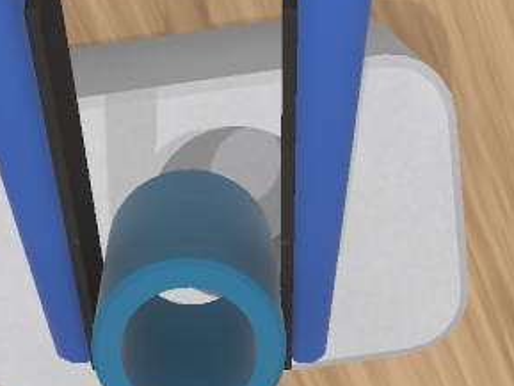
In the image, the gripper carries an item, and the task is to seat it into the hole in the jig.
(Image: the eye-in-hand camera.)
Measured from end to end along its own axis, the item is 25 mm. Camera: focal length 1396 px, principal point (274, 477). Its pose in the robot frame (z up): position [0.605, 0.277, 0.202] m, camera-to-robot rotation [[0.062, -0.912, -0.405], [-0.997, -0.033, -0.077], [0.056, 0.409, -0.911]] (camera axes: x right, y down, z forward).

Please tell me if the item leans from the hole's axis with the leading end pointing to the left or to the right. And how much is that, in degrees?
0.6° right

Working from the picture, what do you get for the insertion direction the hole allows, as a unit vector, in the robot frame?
[0.00, 0.00, -1.00]

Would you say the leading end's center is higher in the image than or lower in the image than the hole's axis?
Higher

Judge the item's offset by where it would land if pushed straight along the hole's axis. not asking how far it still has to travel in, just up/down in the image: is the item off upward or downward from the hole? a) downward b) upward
b

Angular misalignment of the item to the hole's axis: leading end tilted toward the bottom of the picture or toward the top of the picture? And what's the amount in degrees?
5.4° up

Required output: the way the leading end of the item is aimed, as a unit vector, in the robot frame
[0.09, 0.00, -1.00]

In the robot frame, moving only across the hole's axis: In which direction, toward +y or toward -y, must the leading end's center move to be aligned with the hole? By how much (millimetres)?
5.3 mm -y

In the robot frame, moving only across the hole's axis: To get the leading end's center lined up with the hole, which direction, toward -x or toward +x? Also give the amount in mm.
0.6 mm -x

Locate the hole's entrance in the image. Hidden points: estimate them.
(237, 215)

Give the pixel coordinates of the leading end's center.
(191, 250)

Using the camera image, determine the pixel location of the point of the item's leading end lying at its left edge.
(108, 251)

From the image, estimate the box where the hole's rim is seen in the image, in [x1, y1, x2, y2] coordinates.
[149, 126, 325, 299]

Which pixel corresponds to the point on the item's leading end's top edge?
(188, 169)

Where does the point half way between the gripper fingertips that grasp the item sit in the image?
(193, 332)

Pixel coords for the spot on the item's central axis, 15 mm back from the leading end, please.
(190, 308)

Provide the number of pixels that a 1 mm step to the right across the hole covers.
8.9

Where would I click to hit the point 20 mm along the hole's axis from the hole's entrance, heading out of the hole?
(244, 263)

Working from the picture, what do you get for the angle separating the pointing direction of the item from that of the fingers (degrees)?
60.7

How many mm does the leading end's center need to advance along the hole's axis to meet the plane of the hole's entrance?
Unclear from nearly end-on: probably 8 to 25 mm. A side view would help.

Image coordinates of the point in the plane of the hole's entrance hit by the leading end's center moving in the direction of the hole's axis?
(190, 207)
